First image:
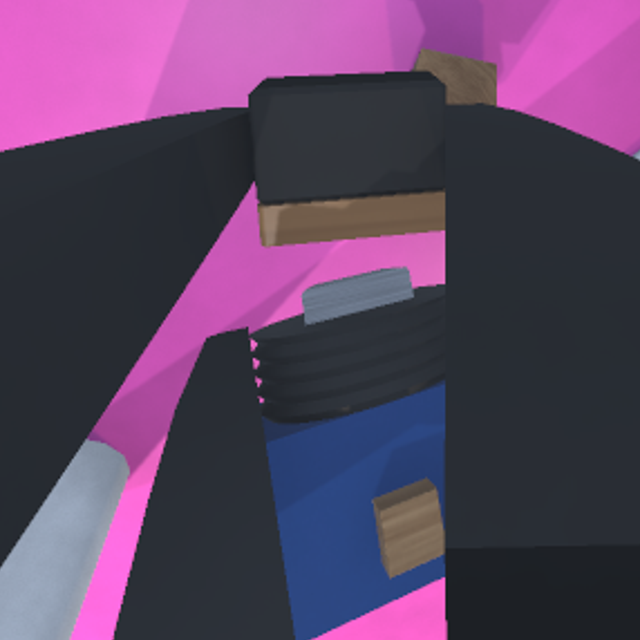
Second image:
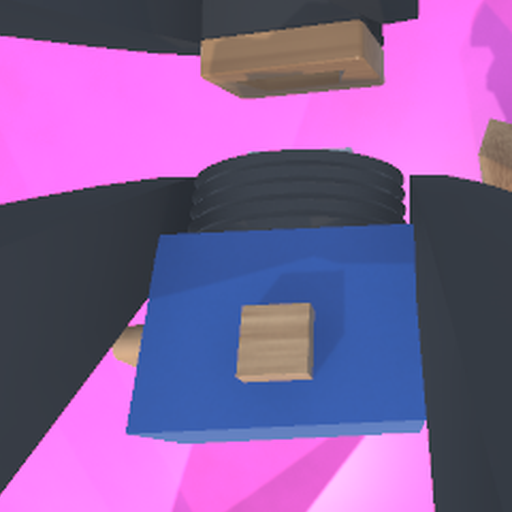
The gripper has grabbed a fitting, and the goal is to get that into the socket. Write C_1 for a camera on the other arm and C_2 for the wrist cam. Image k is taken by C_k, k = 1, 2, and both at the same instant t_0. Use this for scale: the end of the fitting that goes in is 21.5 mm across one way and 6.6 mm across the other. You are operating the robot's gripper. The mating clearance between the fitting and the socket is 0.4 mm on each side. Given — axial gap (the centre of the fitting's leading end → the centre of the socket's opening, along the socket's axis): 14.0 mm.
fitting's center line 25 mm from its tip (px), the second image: (297,275)
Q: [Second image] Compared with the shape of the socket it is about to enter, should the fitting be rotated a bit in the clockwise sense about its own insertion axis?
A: No
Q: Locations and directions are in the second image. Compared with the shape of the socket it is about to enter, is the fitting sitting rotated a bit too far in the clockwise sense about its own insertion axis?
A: Yes
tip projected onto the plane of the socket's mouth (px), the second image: (301,91)
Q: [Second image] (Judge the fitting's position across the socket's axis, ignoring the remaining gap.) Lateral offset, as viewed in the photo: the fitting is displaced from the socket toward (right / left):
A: Right
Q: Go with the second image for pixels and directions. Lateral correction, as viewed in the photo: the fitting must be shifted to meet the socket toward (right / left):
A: Left
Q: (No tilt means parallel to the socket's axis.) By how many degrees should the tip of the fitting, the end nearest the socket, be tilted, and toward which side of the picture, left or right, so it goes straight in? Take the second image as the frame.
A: 2° to the left
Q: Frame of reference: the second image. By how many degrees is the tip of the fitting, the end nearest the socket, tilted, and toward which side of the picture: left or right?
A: 2° to the right
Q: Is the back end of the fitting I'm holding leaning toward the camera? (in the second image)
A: Yes.
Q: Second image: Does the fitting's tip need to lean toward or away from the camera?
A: It needs to lean toward the camera.
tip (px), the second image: (301,157)
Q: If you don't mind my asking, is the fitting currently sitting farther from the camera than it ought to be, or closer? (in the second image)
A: farther
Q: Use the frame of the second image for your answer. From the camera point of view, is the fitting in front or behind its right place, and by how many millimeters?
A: Behind, 6 mm
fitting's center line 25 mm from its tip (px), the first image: (373,408)
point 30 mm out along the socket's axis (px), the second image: (295,234)
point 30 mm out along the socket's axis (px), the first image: (365,368)
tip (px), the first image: (352,277)
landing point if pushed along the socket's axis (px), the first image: (349,210)
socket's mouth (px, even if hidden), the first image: (357,221)
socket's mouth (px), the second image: (295,81)
